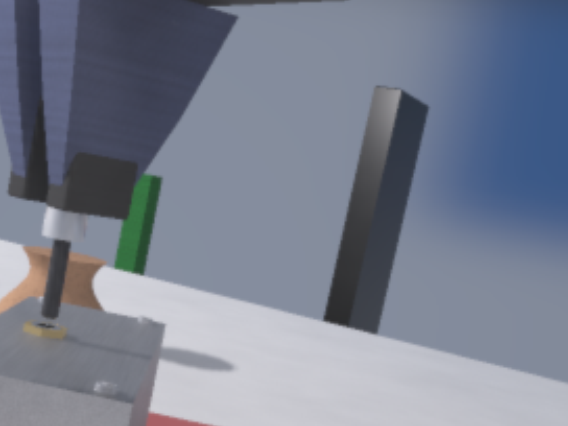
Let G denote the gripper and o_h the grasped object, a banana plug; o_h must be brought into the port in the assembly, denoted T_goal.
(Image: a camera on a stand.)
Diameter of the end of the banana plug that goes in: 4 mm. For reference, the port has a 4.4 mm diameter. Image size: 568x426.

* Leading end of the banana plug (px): (49, 317)
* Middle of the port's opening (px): (46, 325)
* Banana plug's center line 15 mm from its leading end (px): (60, 251)
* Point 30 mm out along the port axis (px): (70, 194)
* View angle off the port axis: 80°
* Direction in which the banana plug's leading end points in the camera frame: [-0.18, 0.97, 0.14]
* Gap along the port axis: 2.5 mm
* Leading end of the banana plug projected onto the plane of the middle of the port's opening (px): (47, 328)
